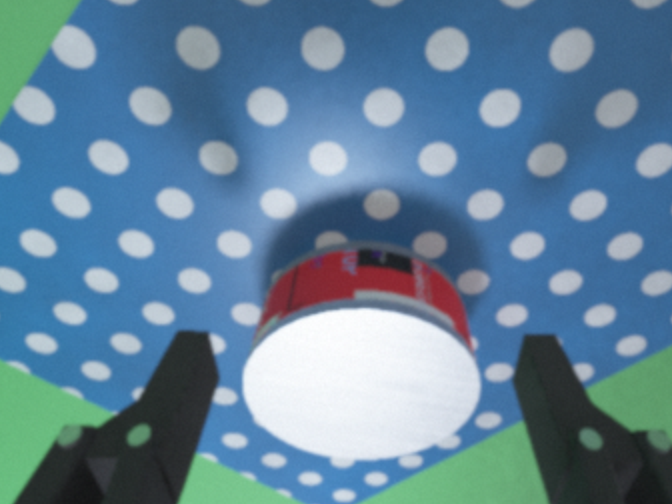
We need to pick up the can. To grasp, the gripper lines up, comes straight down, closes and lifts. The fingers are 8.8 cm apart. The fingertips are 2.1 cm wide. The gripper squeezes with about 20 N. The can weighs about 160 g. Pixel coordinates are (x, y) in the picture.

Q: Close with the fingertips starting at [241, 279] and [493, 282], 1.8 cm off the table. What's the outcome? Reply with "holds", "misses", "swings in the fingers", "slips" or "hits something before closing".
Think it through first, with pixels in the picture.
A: Way in: clear.
The fingers overlap it by 1.7 cm from their tips.
They meet a corner or a slope.
That's too steep for friction to hold.
Answer: slips
